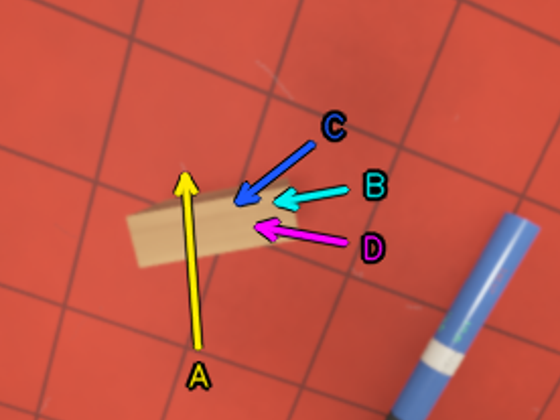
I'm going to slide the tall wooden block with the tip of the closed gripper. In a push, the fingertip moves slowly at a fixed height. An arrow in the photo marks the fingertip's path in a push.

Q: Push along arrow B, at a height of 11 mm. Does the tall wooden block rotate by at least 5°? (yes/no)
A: no
